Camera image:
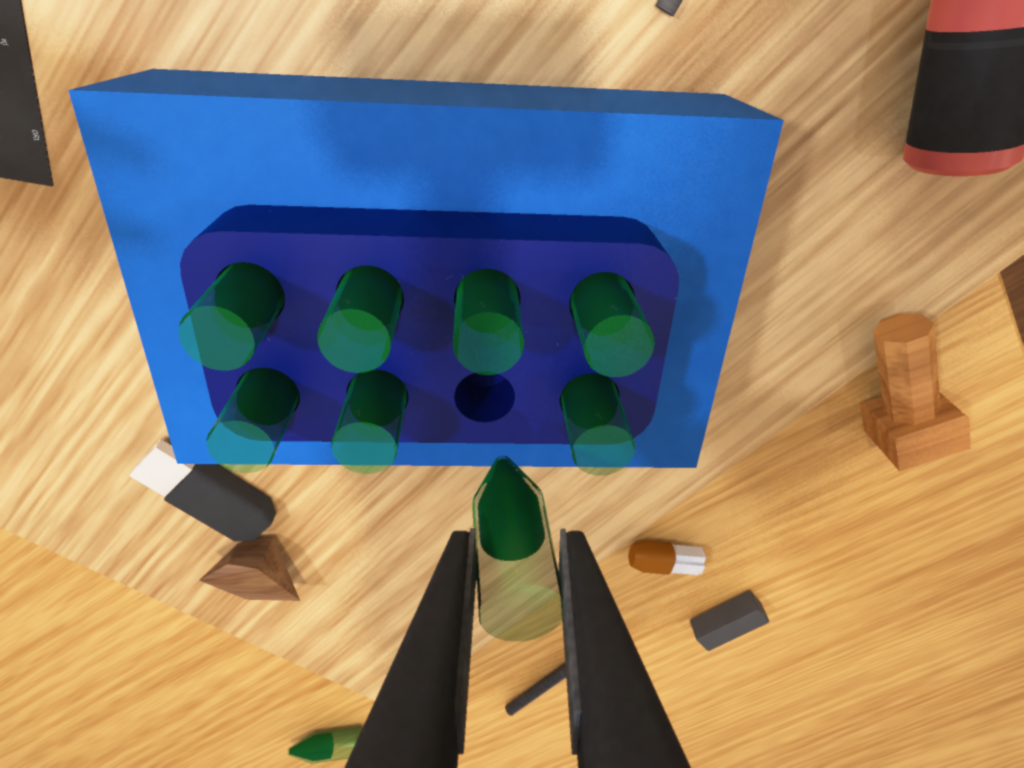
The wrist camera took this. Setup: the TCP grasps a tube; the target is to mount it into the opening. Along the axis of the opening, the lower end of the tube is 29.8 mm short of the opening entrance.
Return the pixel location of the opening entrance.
(484, 397)

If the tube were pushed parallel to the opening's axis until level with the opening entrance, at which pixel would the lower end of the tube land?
(499, 393)

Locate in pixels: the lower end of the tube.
(502, 462)

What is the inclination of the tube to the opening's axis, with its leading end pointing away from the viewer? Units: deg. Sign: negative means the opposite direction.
-1

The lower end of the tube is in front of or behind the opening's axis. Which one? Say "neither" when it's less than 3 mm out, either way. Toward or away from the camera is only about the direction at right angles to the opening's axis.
neither

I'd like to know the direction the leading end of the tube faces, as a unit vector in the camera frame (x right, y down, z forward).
[-0.09, -0.54, 0.84]

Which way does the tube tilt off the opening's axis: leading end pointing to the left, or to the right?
left

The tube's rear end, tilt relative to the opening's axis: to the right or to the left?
right

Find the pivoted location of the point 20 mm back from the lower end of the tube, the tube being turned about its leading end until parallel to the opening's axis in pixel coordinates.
(505, 522)

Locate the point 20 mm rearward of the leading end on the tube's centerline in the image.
(510, 523)
